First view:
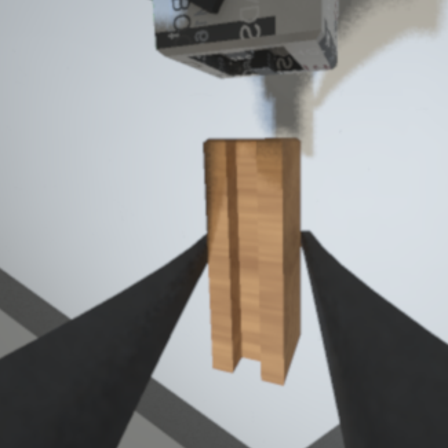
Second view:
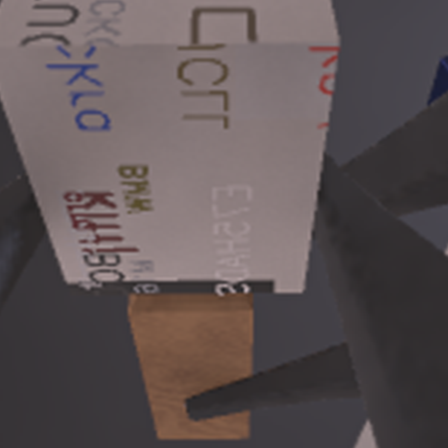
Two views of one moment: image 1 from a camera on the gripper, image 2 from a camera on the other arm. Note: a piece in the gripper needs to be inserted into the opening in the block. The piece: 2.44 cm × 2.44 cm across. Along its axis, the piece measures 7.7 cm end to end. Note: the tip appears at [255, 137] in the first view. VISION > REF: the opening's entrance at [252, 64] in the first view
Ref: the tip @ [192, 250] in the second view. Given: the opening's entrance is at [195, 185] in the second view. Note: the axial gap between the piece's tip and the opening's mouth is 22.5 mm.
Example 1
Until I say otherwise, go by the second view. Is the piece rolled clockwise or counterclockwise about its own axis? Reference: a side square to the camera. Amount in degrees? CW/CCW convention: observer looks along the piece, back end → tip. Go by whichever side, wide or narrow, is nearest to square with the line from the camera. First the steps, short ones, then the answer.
Across its tip, its midline runs from [139, 251] to [245, 249]
Square to the camera, that would run from [139, 256] to [245, 244]
So it's rolled about 6° counterclockwise
Answer: 6° counterclockwise
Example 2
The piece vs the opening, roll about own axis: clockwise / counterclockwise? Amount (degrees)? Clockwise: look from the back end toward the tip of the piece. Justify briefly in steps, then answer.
Across its tip, its midline runs from [139, 251] to [245, 249]
Matched to the opening, that would run from [139, 251] to [245, 249]
So it's rolled about 0°
Answer: 0°
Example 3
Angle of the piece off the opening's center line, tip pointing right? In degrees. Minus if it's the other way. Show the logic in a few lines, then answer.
Tip at [192, 250]
50 mm back along its center line: [201, 352]
If it were straight, that would be at [201, 352]
The difference has a component of 0.0 px left
At about 3.86 px/mm, that's 0.0 / 3.86 = 0.0 mm
Its back end leans asin(0.0 / 50) = 0° that way
Answer: 0
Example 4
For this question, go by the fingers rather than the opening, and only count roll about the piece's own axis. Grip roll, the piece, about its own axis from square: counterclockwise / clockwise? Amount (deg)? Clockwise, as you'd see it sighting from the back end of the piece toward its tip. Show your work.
Across its tip, its midline runs from [139, 251] to [245, 249]
Square in the fingers, that would run from [140, 265] to [242, 235]
So it's rolled about 17° counterclockwise
Answer: 17° counterclockwise
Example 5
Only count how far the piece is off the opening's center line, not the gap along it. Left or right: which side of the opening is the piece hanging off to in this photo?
left
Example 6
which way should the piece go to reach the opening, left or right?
right
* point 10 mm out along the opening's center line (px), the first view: [252, 97]
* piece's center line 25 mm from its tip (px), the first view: [257, 213]
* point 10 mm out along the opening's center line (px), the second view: [197, 216]
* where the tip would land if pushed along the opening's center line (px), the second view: [187, 185]
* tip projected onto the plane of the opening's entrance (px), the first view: [254, 65]
